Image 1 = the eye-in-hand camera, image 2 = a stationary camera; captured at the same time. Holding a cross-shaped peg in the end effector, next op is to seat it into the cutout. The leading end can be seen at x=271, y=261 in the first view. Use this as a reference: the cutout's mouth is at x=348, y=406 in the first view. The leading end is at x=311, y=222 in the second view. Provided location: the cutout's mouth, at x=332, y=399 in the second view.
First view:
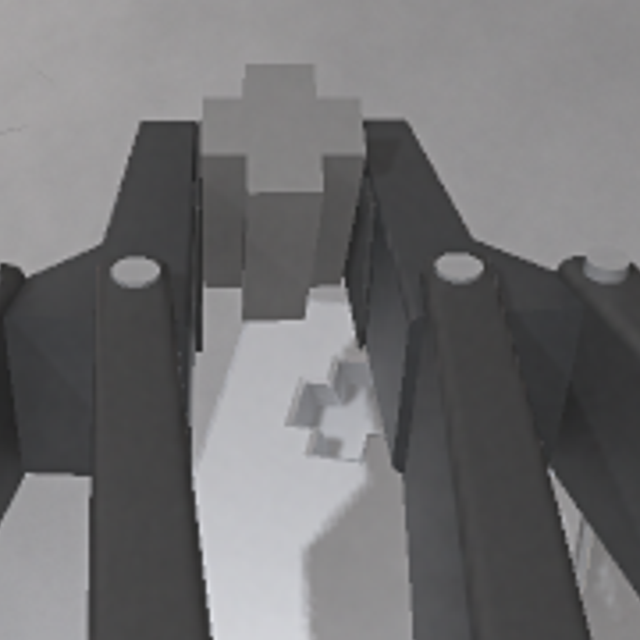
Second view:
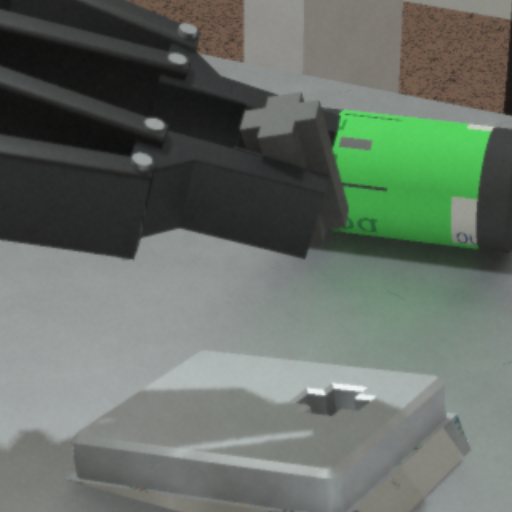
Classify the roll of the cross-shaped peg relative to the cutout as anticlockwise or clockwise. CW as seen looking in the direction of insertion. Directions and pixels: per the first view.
anticlockwise
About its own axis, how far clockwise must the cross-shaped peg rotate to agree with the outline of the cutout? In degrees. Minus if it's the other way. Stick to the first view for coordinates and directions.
17.7
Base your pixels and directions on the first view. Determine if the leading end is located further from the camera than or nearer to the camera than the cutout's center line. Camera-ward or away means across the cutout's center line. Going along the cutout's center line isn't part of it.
nearer
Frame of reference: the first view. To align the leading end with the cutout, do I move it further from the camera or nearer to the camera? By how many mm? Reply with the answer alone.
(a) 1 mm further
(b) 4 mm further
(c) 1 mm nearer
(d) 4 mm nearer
a
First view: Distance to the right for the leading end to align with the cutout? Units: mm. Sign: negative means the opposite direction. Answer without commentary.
1
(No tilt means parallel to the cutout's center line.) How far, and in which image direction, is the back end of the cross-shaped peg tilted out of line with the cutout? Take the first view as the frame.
14.7° to the right
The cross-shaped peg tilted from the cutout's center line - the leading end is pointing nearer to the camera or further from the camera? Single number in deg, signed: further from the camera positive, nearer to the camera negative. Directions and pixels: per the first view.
12.3
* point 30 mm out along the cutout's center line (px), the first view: x=306, y=316
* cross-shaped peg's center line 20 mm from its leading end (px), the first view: x=278, y=179
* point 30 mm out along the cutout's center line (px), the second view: x=323, y=289
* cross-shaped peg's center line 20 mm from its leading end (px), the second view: x=291, y=153
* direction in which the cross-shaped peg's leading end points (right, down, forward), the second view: [0.21, 0.70, 0.68]
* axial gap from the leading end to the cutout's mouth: 47 mm
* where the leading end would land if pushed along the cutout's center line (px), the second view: x=326, y=398
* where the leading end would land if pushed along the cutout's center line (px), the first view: x=344, y=415
